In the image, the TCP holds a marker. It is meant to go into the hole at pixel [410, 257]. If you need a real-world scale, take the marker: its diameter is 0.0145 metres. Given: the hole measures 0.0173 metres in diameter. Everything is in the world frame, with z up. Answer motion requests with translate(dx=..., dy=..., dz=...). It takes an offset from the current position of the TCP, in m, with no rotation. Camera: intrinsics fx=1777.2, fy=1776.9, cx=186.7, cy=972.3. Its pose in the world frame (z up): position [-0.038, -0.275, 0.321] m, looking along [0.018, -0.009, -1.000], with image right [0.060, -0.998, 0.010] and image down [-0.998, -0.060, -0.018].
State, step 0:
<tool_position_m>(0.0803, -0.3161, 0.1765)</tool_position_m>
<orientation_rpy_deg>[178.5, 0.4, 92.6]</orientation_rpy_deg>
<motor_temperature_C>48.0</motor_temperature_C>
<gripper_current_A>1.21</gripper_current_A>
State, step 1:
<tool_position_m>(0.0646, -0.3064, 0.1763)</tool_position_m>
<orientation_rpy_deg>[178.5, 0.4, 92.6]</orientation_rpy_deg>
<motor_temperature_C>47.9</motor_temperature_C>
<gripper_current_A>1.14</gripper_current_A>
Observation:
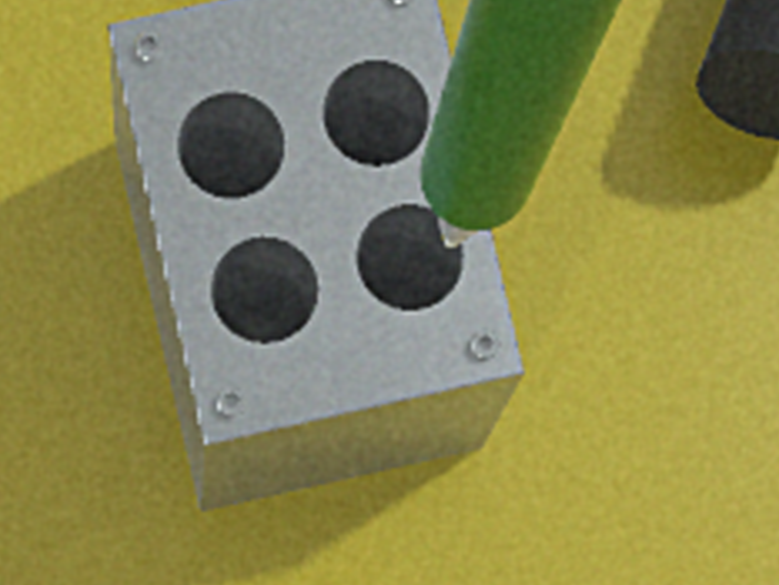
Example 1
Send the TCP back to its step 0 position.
translate(dx=0.0157, dy=-0.0097, dz=0.0002)
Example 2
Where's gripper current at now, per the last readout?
1.14 A
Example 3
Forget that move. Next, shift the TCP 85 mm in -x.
translate(dx=-0.0850, dy=0.0000, dz=0.0000)
